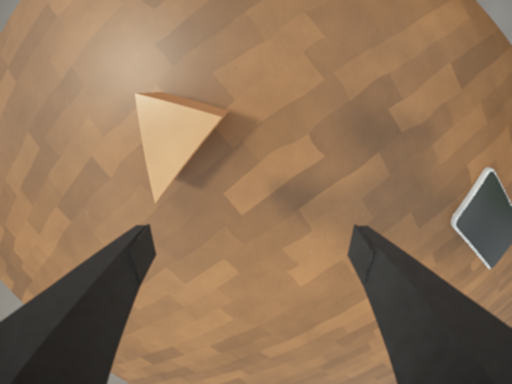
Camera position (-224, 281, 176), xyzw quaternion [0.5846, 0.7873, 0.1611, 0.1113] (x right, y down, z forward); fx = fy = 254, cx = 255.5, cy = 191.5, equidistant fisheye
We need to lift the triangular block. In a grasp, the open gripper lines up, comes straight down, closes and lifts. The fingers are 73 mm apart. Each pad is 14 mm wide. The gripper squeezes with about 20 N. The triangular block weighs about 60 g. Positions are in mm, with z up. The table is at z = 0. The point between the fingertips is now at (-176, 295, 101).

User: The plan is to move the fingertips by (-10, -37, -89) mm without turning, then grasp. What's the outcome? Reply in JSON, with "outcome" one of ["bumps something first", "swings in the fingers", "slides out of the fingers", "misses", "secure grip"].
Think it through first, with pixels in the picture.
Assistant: Open fingertips: (151, 140) and (257, 138)
Their height above the table: 12 mm
Way in: clear.
The fingers overlap it by 31 mm from their tips.
Width at the pads: 38 mm
Once gripped, the pads press on it about 25° from head-on.
Weight: about 60 g
Center of mass: (178, 133), 6 mm horizontally from the middle of where it's gripped
The pads can hold that.
Answer: {"outcome": "secure grip"}
